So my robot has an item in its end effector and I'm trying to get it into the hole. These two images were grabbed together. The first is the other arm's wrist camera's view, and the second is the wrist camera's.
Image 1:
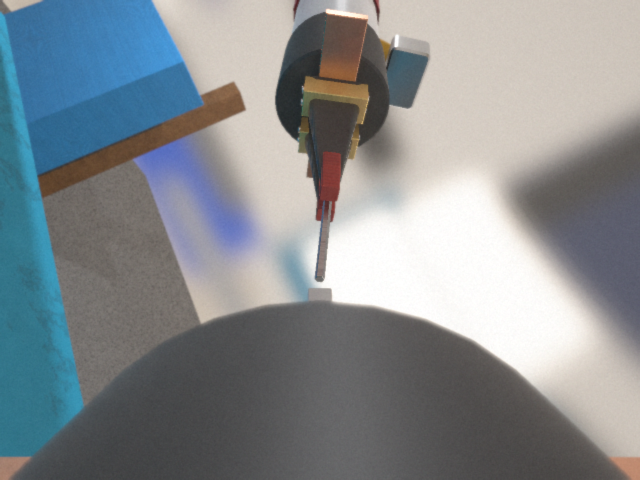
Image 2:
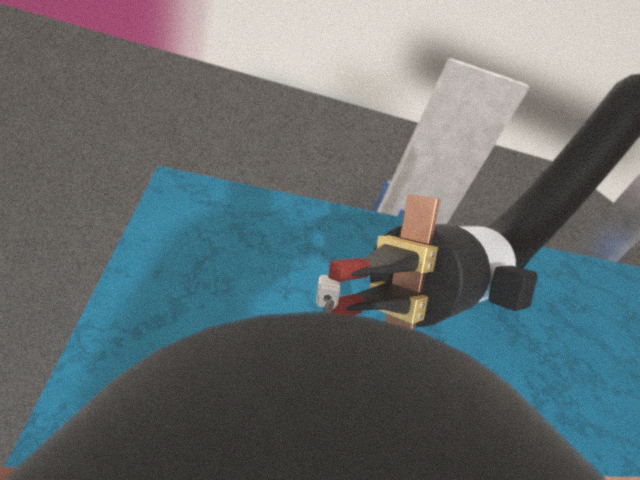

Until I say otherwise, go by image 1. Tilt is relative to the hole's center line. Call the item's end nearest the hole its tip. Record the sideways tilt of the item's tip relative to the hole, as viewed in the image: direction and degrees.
Left, 4°
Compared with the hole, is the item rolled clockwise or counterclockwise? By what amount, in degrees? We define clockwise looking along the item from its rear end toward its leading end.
Unclear from this view: somewhere between 6° clockwise and 22° counterclockwise. A closer look or another angle would help.
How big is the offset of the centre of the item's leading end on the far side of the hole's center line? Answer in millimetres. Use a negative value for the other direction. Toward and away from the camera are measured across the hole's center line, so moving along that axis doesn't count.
-2
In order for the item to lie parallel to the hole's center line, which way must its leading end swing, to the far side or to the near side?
far side
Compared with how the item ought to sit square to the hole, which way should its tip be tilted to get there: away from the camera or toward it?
Away from the camera
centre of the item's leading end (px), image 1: [319, 279]
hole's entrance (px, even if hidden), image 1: [320, 294]
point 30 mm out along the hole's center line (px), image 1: [320, 239]
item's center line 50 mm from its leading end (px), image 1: [327, 205]
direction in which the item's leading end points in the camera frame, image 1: [-0.08, 0.68, -0.73]
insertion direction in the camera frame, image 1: [0.00, 0.75, -0.67]
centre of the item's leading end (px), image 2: [330, 303]
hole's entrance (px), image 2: [327, 298]
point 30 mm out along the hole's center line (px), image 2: [325, 319]
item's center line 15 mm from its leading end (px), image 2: [327, 310]
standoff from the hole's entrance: 6 mm
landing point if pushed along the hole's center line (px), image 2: [330, 299]
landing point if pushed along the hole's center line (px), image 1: [319, 292]
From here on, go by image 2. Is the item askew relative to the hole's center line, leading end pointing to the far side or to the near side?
far side
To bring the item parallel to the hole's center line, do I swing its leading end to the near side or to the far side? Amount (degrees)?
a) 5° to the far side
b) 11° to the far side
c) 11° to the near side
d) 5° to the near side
d
